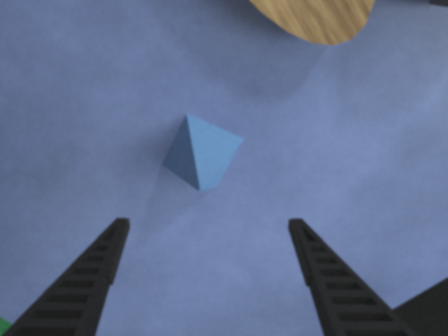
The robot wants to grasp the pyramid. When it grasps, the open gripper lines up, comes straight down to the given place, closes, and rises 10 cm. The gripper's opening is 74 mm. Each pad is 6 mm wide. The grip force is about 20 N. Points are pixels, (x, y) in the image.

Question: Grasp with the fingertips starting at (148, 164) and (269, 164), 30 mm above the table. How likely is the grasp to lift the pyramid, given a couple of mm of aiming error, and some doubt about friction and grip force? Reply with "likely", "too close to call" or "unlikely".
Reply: too close to call
